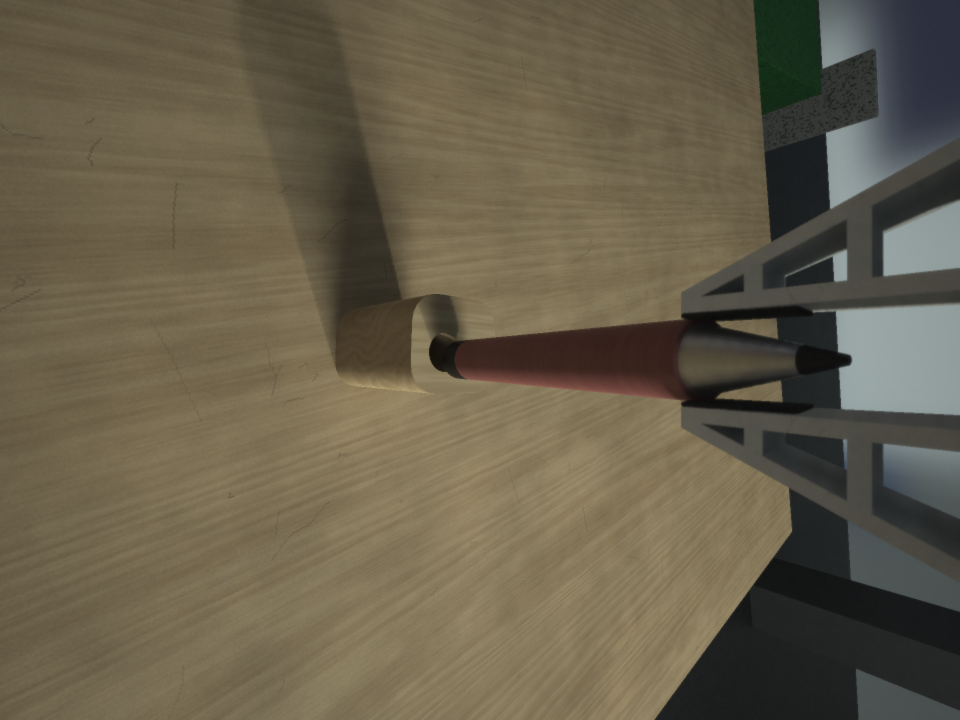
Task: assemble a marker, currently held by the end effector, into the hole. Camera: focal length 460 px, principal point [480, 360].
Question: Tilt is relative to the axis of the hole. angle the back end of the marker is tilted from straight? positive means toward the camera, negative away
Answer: +15°
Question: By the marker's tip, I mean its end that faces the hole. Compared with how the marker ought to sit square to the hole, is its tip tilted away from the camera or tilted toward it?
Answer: Away from the camera
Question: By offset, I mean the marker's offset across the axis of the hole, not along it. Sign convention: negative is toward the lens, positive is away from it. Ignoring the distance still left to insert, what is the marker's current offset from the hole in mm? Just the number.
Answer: 3.3
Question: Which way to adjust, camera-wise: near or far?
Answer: Near.
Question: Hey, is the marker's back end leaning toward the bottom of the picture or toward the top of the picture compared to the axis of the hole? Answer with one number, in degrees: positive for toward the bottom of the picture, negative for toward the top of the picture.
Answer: 0
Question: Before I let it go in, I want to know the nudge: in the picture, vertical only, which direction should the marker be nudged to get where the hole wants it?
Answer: Up
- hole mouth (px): [445, 352]
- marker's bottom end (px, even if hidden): [459, 359]
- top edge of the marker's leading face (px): [459, 343]
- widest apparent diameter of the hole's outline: 39 px
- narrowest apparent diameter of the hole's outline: 32 px
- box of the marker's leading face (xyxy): [444, 343, 473, 375]
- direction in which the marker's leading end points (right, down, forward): [-0.43, 0.00, 0.90]
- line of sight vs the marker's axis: 23°
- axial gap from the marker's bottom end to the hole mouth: 4.0 mm
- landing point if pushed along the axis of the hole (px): [452, 359]
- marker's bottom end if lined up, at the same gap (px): [451, 352]
